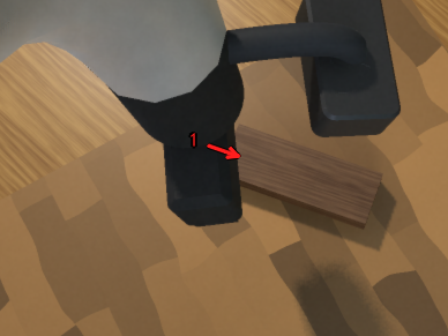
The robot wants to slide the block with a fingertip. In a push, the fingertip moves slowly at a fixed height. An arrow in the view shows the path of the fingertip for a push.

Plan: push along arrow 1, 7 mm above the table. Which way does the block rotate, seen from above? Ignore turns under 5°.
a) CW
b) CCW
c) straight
c
